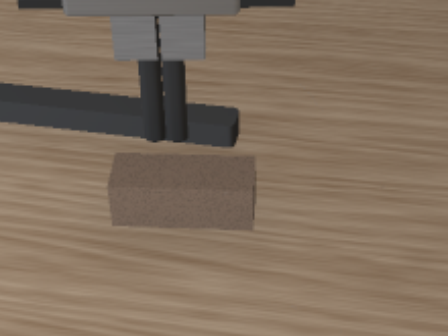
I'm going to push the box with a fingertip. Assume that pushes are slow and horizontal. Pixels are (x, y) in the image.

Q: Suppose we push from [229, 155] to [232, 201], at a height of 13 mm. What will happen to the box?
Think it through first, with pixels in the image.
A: In the image, it goes mostly down.
The center of mass is at [183, 191].
The push's line passes right of the center of mass.
Pushing down, right of the center of mass, turns it clockwise.
Answer: It slides, and turns clockwise by about 30° (seen from above).
